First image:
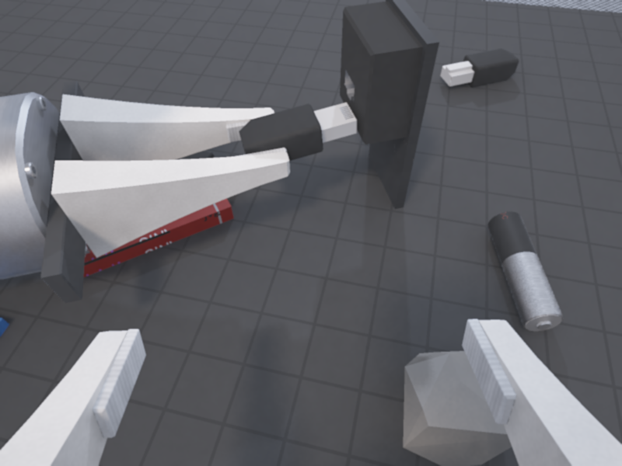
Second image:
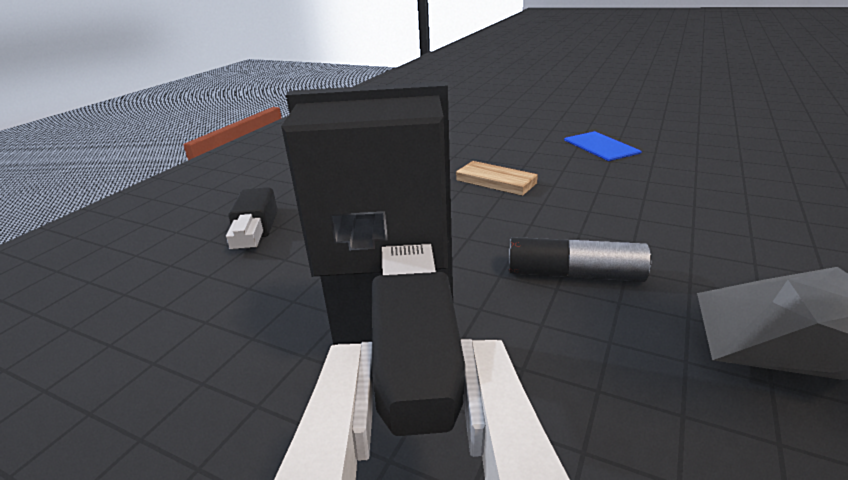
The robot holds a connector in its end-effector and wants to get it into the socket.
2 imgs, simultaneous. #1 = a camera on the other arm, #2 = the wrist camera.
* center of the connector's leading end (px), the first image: x=351, y=117
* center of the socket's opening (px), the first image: x=349, y=85
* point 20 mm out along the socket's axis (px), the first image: x=301, y=93
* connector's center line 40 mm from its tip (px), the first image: x=256, y=144
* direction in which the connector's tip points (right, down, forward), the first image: [0.95, -0.29, 0.11]
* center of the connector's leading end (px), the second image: x=406, y=256
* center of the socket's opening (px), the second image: x=359, y=227
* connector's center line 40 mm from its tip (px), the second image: x=419, y=391
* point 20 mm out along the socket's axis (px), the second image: x=351, y=275
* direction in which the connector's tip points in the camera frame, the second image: [-0.09, -0.57, 0.82]
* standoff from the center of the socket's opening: 2.0 mm
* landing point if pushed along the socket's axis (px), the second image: x=406, y=251
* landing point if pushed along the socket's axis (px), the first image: x=356, y=116
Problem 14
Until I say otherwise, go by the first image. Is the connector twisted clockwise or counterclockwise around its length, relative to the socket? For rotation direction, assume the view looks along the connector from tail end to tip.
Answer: clockwise
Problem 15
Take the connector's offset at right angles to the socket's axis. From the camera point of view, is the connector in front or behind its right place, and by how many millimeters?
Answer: In front, 4.1 mm
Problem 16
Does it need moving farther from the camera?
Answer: Yes.
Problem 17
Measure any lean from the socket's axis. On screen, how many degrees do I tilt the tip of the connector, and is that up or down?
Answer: 5.5°, down
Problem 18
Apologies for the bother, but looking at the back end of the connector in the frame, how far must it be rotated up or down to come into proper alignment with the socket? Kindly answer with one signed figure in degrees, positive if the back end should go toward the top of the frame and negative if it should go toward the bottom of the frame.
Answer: +5.5°
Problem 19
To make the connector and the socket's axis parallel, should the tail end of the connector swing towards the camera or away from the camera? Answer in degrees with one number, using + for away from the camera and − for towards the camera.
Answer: -0.4
